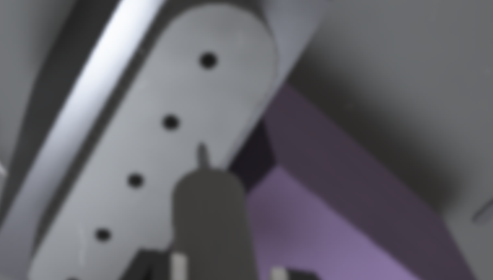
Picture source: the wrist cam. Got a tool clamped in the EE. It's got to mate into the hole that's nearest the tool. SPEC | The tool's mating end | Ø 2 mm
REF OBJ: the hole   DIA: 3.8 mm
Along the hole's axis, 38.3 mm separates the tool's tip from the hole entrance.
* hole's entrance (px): x=208, y=60
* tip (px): x=201, y=141
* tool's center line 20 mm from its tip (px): x=209, y=215
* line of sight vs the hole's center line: 21°
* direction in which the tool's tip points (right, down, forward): [-0.02, -0.52, 0.86]
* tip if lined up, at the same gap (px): x=226, y=151
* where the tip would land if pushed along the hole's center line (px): x=188, y=53

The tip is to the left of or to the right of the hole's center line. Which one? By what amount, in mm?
left, 4 mm

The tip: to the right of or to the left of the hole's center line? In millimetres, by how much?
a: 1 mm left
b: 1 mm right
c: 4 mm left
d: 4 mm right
c

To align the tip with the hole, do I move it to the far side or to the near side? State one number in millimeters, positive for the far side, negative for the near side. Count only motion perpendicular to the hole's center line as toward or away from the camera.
2

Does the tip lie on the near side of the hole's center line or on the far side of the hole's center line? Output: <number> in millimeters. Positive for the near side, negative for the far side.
2

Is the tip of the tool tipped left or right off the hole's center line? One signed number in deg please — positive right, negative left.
1

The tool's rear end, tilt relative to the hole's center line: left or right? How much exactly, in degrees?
left, 1°
